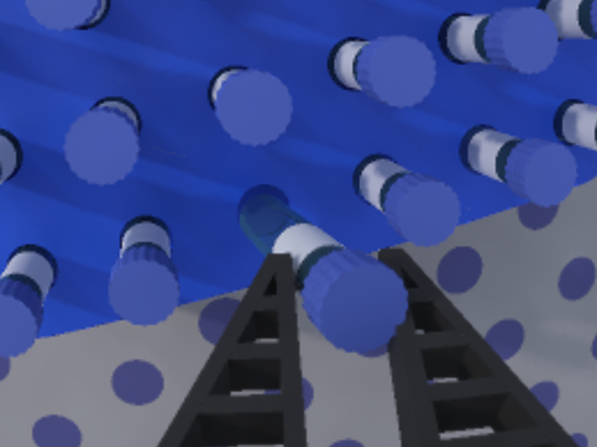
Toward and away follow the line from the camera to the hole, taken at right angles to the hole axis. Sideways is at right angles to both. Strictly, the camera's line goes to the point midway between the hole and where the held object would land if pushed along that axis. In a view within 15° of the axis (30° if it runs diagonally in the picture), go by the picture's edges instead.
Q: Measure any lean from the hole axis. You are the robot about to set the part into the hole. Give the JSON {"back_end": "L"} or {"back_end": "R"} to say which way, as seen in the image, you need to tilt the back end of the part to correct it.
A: {"back_end": "L"}
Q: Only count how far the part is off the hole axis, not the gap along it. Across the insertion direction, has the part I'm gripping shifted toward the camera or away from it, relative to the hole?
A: It has shifted toward the camera.
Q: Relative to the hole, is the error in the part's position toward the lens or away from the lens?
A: Toward the lens
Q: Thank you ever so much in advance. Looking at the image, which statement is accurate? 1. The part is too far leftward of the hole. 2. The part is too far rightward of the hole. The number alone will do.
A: 1
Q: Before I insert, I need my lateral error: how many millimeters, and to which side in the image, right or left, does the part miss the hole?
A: 1 mm, left
